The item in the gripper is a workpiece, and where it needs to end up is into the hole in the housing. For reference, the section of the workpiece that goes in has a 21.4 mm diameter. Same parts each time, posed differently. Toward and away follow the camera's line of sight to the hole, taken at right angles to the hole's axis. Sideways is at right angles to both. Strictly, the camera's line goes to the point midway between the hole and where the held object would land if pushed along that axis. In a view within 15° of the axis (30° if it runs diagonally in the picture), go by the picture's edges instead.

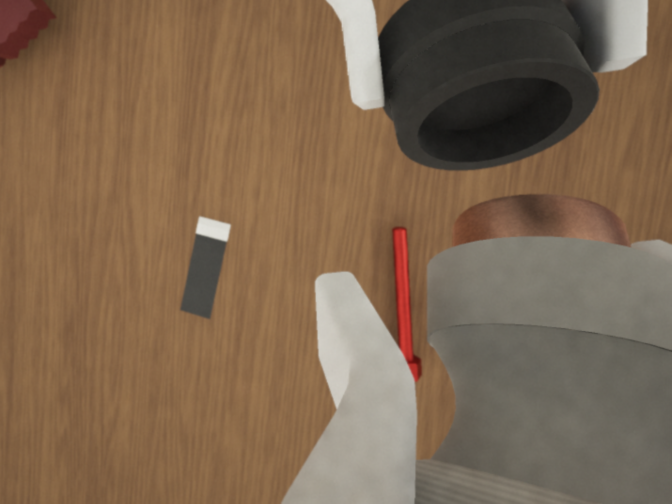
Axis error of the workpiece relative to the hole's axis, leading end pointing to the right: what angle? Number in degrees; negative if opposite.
10
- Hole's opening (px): (489, 125)
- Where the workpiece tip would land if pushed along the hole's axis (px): (492, 124)
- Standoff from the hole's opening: 20.5 mm

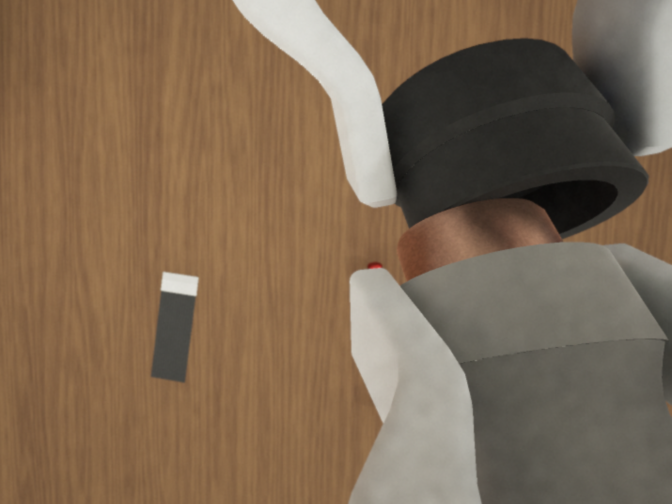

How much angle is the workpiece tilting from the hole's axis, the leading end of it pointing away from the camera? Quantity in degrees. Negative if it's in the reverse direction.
0

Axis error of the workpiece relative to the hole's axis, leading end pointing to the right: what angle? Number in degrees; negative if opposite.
0
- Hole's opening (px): (521, 222)
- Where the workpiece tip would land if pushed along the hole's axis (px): (464, 229)
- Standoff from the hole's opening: 0.1 mm

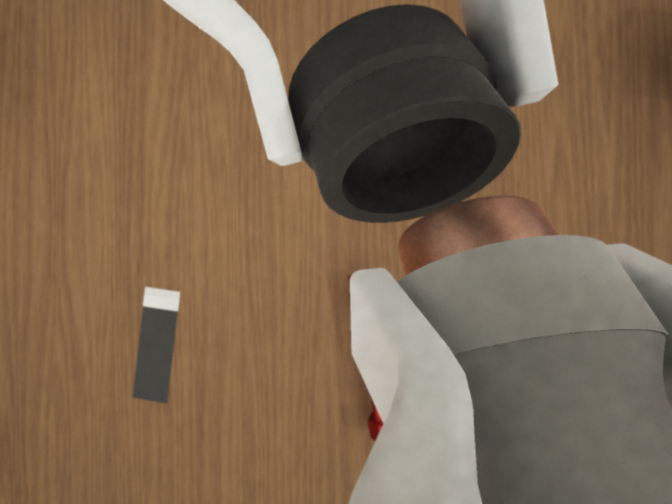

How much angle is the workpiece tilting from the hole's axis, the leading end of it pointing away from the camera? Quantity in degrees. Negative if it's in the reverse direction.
-2

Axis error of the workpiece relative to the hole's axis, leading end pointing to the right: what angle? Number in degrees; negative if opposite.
3
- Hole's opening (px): (416, 172)
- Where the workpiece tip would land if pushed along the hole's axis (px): (441, 185)
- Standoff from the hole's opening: 9.2 mm

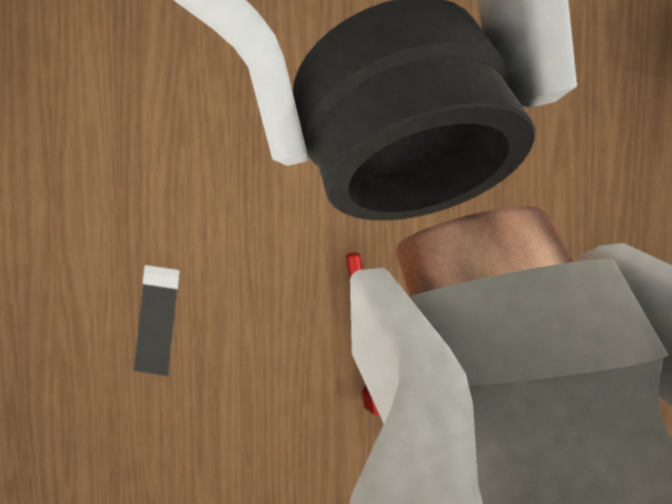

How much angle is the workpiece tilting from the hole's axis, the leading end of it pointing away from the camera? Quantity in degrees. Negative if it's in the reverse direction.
-10
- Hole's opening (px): (424, 174)
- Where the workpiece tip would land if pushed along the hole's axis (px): (441, 183)
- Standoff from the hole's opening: 9.1 mm

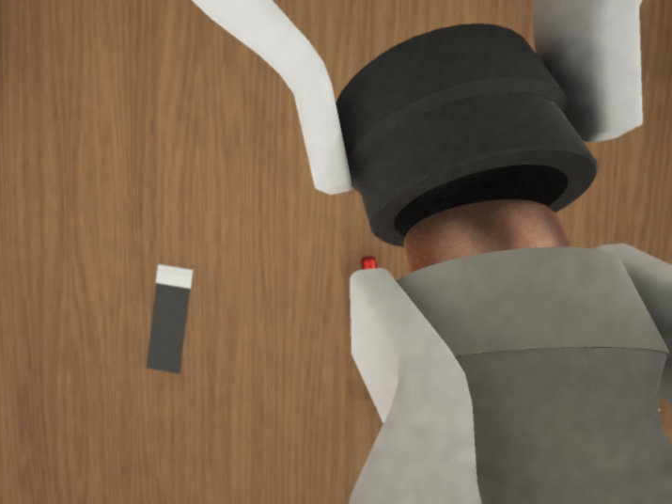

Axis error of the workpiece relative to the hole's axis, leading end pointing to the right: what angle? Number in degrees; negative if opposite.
4
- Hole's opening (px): (475, 208)
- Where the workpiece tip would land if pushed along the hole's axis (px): (468, 215)
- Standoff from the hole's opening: 2.5 mm

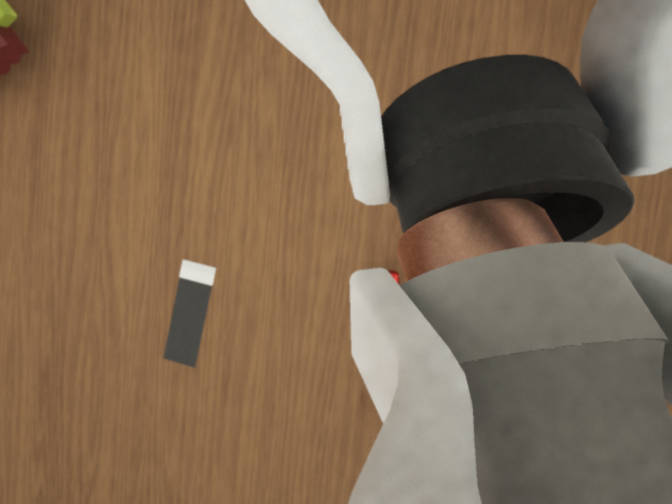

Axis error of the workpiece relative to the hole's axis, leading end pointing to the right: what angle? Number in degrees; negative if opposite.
-5
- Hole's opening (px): (508, 230)
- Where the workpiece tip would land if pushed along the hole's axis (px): (462, 223)
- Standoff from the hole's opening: 1.3 mm

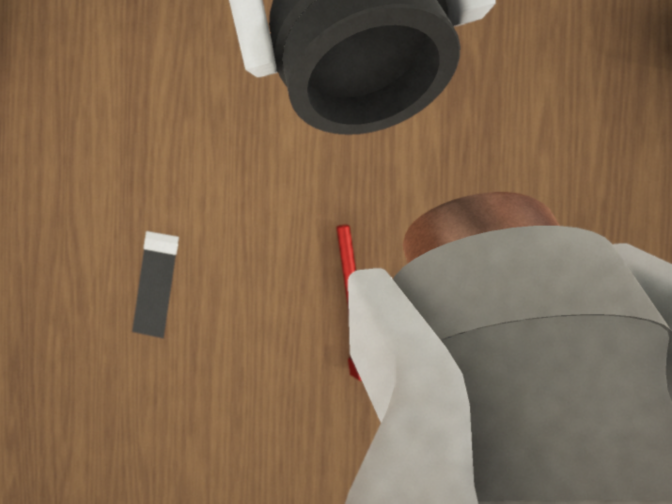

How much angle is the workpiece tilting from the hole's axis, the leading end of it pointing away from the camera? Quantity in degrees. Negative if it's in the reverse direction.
5

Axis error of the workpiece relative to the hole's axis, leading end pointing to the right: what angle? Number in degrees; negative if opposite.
1
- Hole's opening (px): (371, 81)
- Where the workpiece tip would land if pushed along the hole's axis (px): (413, 103)
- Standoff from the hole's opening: 29.3 mm

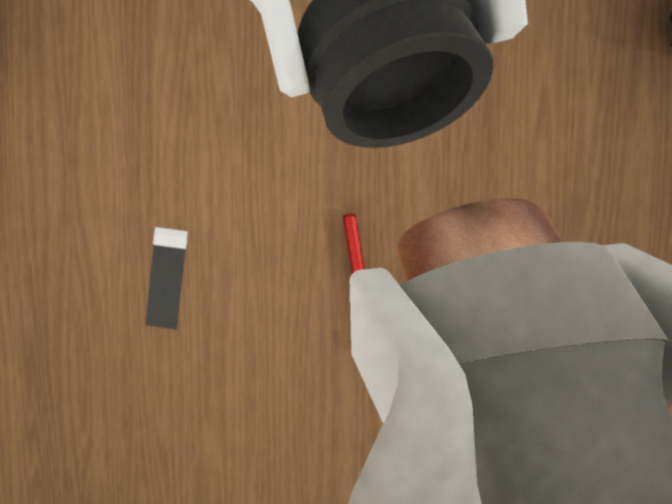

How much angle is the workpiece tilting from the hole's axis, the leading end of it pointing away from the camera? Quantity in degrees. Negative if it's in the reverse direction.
0

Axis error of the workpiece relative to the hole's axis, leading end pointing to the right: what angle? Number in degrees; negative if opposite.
0
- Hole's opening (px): (405, 100)
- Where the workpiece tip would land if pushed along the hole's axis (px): (405, 100)
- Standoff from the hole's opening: 28.2 mm
